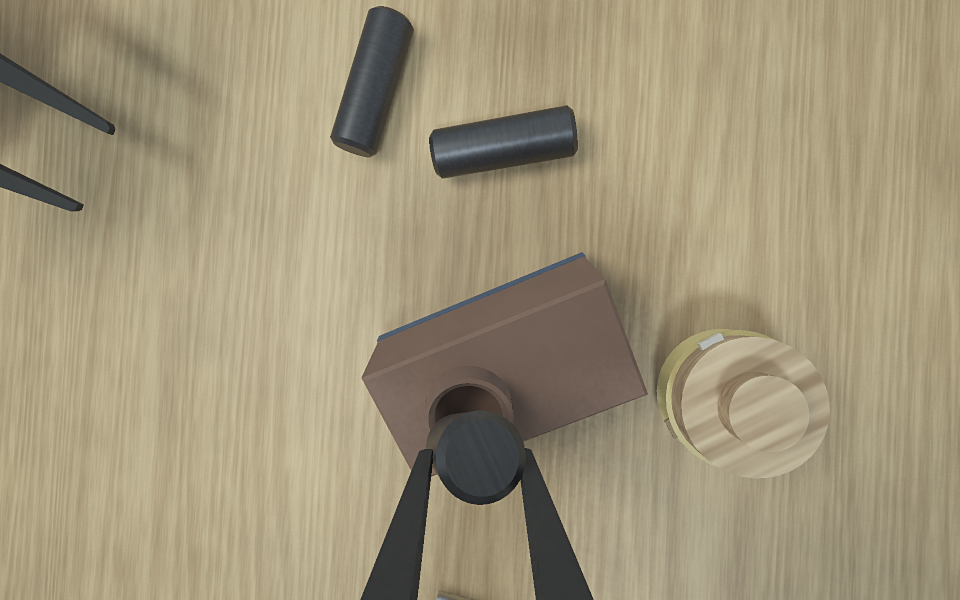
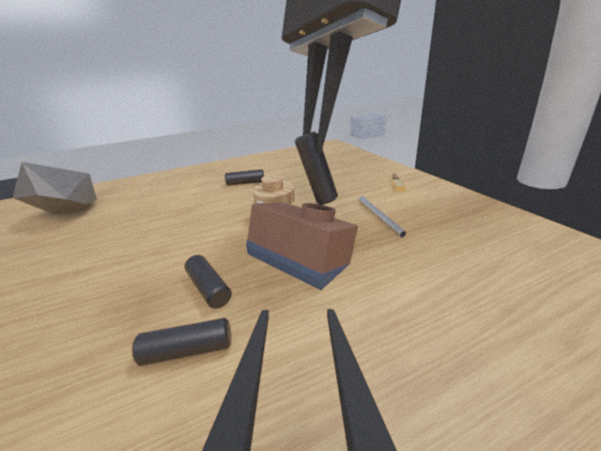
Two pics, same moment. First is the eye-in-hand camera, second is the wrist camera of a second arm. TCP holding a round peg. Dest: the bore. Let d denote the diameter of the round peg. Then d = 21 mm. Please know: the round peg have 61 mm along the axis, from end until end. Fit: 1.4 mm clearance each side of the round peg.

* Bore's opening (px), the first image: (468, 419)
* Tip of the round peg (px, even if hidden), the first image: (457, 445)
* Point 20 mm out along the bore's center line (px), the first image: (468, 452)
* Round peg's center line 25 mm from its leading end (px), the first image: (465, 449)
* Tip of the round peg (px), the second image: (327, 200)
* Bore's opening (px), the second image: (319, 206)
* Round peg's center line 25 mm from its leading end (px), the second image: (318, 174)
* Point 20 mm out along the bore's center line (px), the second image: (322, 185)
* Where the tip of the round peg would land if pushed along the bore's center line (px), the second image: (326, 208)
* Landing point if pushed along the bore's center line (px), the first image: (457, 434)
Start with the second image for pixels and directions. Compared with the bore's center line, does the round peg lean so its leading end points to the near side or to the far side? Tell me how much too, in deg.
11 deg to the far side
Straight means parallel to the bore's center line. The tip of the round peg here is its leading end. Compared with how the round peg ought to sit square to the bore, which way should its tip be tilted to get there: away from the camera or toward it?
Toward it
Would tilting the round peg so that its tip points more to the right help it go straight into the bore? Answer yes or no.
no
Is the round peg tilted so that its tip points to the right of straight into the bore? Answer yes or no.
yes
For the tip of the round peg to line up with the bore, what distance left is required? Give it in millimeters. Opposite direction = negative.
7
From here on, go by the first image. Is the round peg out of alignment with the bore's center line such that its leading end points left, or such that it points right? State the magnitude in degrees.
6 deg left
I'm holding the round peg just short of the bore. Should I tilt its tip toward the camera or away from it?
Toward the camera.
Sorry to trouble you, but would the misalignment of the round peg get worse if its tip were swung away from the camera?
Yes
